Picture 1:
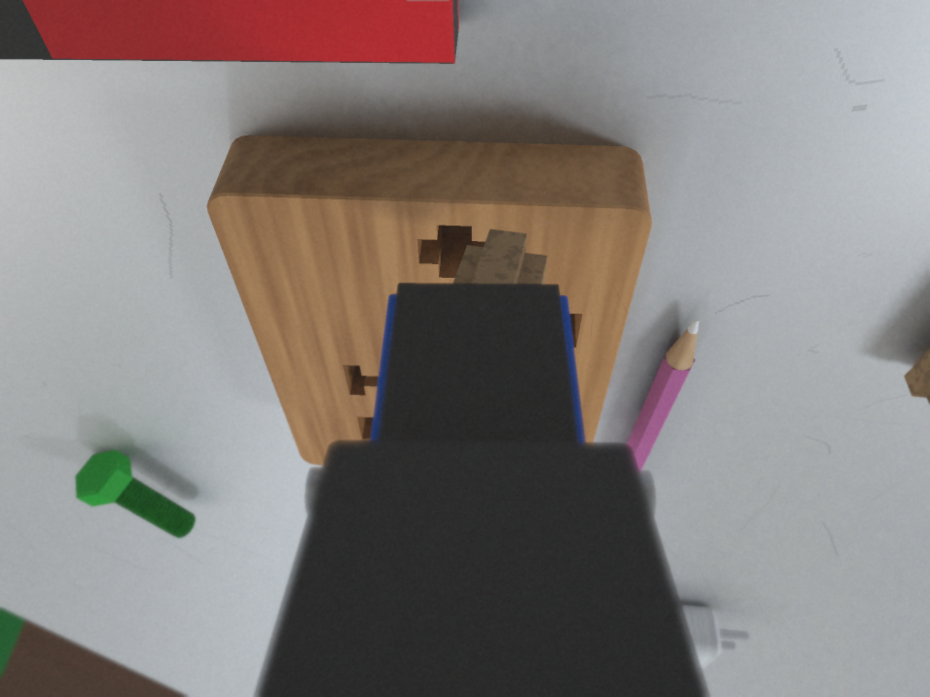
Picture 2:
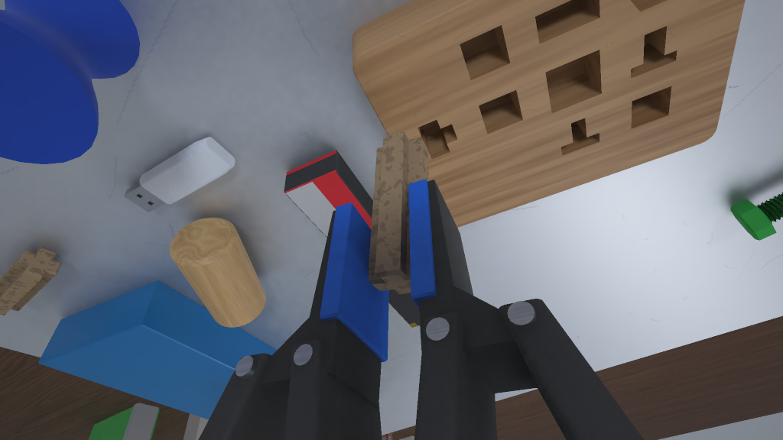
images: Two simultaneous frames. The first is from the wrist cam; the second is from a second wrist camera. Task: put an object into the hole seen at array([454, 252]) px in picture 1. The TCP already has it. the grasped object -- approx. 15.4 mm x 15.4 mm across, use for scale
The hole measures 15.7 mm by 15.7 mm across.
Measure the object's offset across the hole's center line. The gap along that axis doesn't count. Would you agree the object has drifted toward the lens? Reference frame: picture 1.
Yes

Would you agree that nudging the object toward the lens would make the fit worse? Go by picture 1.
Yes

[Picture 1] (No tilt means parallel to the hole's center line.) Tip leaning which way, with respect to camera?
Away from the camera.

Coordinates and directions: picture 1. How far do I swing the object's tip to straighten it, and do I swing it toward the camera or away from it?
11°, toward the camera

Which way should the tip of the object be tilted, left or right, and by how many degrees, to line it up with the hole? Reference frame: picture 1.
Left, 9 degrees

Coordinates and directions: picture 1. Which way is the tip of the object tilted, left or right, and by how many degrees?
Right, 9 degrees

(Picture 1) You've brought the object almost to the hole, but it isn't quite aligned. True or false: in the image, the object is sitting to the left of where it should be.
False

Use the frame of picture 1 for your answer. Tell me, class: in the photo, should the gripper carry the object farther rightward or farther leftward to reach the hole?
It should carry it farther leftward.
